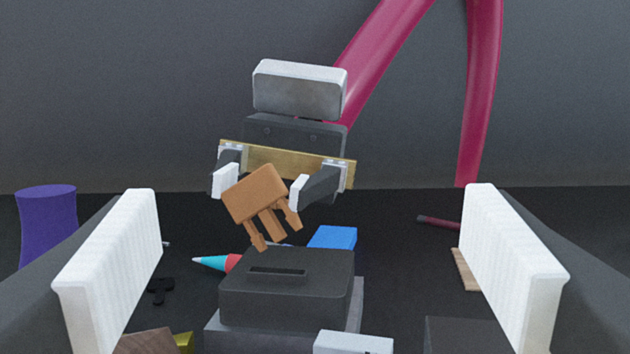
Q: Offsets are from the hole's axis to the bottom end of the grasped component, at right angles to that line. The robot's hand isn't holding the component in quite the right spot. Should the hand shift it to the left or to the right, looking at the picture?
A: It should shift it to the left.
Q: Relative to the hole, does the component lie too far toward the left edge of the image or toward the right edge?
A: It lies too far toward the right edge.
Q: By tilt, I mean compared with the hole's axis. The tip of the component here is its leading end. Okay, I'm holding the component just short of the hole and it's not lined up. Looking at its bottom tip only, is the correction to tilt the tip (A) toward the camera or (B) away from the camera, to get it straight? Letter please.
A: B
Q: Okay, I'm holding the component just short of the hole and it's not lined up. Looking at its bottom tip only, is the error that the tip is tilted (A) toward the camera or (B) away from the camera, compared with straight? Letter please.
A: A
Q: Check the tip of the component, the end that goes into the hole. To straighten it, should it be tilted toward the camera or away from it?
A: Away from it
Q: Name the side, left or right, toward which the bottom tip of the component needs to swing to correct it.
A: left
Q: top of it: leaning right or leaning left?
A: left
